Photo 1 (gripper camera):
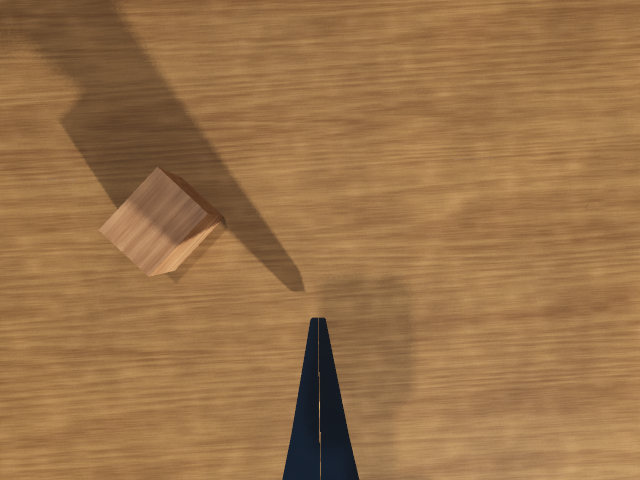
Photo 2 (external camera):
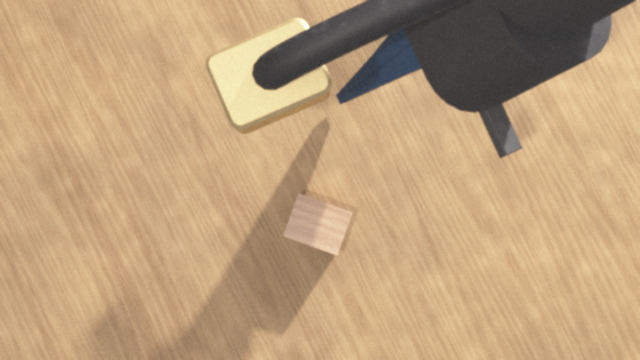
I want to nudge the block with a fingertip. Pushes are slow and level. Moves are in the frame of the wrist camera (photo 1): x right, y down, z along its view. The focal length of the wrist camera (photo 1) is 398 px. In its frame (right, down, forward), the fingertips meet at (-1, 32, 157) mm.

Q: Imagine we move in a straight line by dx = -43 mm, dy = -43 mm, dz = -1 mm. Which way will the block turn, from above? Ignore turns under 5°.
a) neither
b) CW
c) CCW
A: c

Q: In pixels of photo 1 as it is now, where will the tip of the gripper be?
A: (208, 212)

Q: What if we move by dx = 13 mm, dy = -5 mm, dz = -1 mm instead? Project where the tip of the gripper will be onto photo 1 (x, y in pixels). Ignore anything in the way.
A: (352, 309)

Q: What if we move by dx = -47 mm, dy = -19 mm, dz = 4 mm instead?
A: (202, 273)
